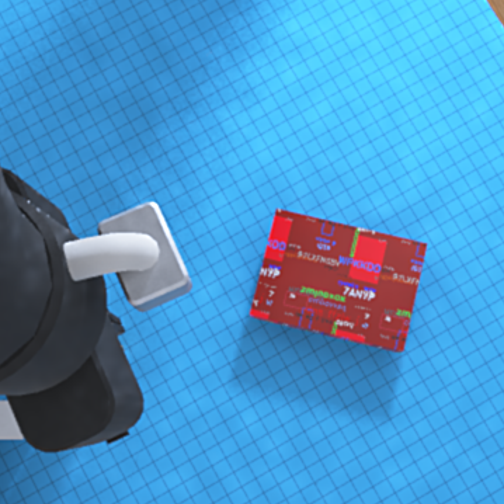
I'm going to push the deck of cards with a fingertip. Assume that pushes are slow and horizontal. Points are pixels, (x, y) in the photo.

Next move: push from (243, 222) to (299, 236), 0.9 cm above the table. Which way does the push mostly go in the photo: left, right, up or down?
right

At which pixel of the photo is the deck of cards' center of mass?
(338, 281)

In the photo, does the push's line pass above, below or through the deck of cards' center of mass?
Above it

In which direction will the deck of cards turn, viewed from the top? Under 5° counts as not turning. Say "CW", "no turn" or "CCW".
CW
